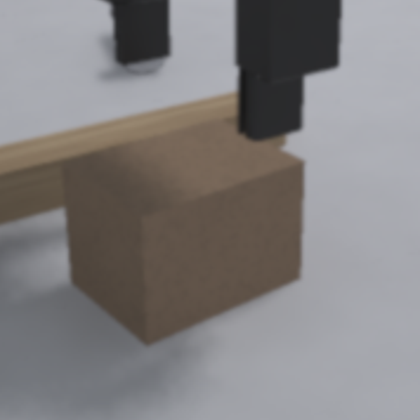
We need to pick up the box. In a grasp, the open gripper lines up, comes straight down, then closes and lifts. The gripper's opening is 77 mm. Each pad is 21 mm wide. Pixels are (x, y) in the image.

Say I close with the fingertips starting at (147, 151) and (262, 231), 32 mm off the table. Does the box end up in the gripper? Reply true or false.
true
